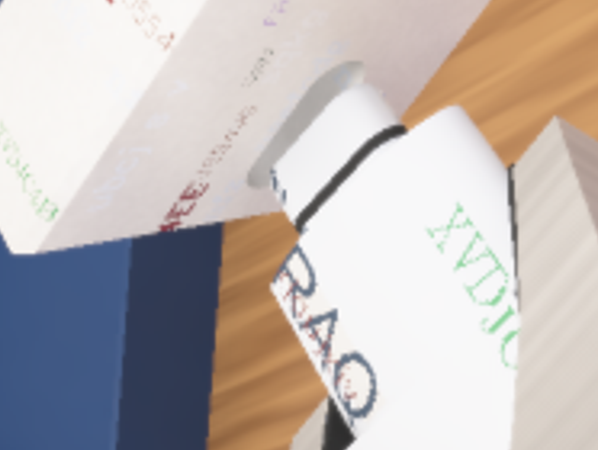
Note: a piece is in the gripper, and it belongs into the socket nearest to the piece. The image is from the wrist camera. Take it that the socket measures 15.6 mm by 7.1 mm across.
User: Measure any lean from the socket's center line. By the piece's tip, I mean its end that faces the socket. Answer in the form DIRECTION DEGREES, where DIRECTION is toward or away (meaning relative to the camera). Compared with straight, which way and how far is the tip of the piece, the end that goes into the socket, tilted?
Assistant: toward 2.2
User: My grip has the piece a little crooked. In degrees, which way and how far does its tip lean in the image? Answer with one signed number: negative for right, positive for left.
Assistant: -4.9°
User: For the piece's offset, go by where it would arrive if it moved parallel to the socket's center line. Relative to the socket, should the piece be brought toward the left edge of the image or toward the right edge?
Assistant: It should be brought toward the left edge.
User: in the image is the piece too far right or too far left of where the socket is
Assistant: too far right
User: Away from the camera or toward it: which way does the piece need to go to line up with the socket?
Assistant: toward
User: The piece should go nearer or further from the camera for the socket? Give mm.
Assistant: Nearer, 2 mm.
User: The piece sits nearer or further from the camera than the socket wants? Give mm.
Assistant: Further, 2 mm.
